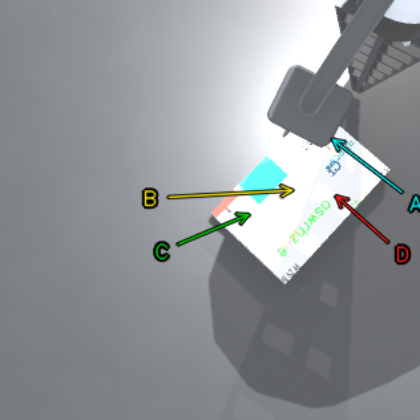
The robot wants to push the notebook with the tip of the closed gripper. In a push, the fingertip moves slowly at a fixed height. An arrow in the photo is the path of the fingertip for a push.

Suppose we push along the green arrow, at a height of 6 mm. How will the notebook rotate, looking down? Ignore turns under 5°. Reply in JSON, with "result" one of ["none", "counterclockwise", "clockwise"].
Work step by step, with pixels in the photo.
The push goes from (178, 244) to (248, 214).
In the photo, it goes mostly right.
The center of mass is at (300, 192).
The push's line passes through the center of mass.
Pushing right, through the center of mass, slides it with almost no turn.
Answer: {"result": "none"}
